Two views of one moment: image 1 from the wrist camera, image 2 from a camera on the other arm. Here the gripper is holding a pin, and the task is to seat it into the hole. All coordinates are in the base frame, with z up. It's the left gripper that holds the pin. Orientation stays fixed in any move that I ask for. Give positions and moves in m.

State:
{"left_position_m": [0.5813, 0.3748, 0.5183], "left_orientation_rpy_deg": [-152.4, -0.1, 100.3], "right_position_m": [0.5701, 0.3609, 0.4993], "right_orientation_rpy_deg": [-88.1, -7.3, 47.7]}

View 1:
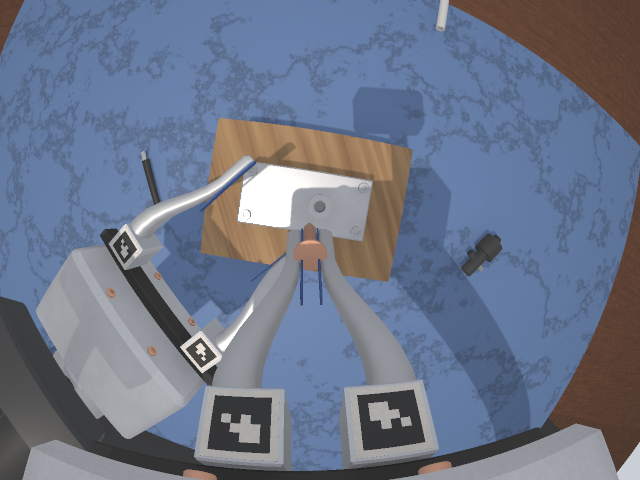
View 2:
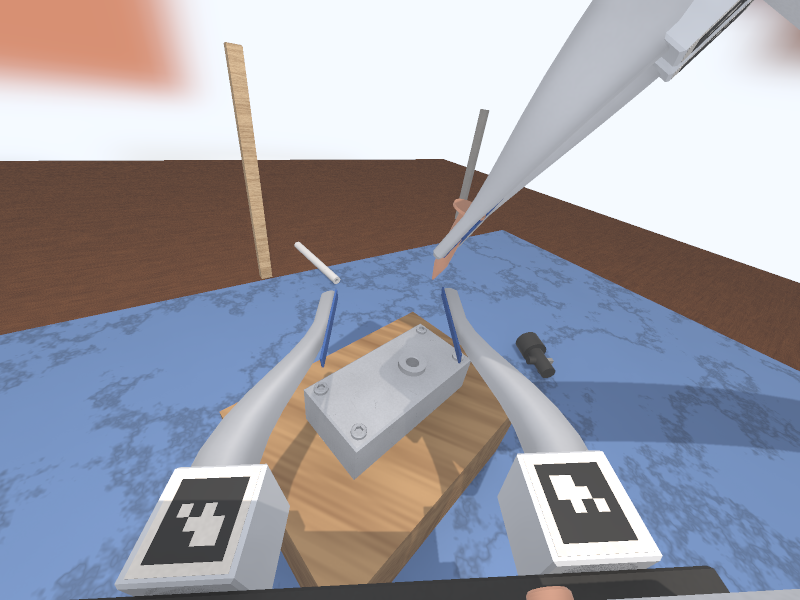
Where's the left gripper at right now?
[0.5813, 0.3748, 0.5183]
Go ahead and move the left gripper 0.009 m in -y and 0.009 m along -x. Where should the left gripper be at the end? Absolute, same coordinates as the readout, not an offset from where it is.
[0.5723, 0.3658, 0.5183]
